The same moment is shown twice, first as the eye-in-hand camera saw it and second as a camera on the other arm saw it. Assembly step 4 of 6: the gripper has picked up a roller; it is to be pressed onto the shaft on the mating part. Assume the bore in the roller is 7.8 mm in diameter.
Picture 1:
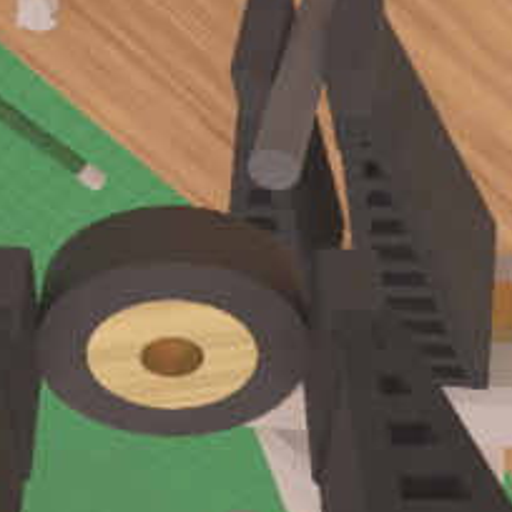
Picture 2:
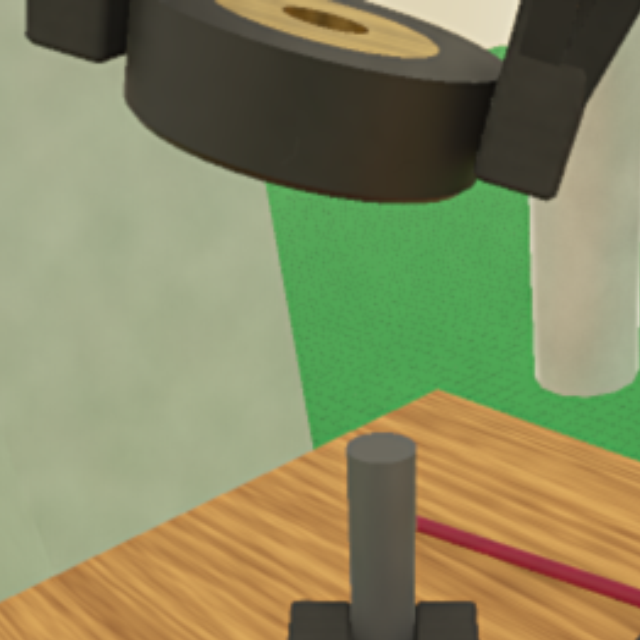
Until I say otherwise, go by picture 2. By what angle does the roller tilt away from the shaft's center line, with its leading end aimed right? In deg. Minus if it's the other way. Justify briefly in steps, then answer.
Leading end at [304, 139]
10 mm back along its center line: [325, 20]
If it were straight, that would be at [298, 16]
The difference has a component of 26.6 px right
At about 11.43 px/mm, that's 26.6 / 11.43 = 2.3 mm
Its rear end leans asin(2.3 / 10) = 13° that way, so its leading end points left
Answer: -13

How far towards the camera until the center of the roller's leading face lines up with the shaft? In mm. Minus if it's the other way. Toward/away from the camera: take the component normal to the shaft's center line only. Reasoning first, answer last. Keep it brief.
Picture 2: leading end at [304, 139], shaft at [381, 447]
Picture 1: leading end at [172, 296], shaft at [273, 169]
Let g be the gap along the axis, d the offset away from picture 2's camera, and s the offset to the right in picture 2
s ≈ -6.8 mm
In picture 2 it looks 28.4 mm out along the axis: 0.9 g + 0.43 d + 0.01 s = 28.4
In picture 1 it looks 18.8 mm out along the axis: 0.66 g - 0.7 d - 0.29 s = 18.8
Solving: g = 29.7 mm, d = 4.0 mm
Answer: 4.0

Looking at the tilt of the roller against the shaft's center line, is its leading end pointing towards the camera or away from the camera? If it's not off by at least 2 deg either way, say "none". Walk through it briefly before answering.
If it were straight, the roller would be seen about 80° from end-on
It's seen about 76° from end-on
Its rear end leans 80 - 76 = 4° towards the camera, so its leading end points away from the camera
Answer: away

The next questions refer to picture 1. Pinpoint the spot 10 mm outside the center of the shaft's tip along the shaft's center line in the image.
[260, 215]

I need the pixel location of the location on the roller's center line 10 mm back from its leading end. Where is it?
[171, 357]

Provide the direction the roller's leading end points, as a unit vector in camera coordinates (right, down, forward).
[0.02, -0.73, 0.68]

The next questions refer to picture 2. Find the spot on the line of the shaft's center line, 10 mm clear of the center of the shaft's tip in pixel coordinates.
[380, 356]

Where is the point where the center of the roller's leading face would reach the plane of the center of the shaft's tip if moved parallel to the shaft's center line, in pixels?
[317, 433]

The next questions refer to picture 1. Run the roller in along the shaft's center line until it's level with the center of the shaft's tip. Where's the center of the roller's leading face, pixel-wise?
[223, 150]
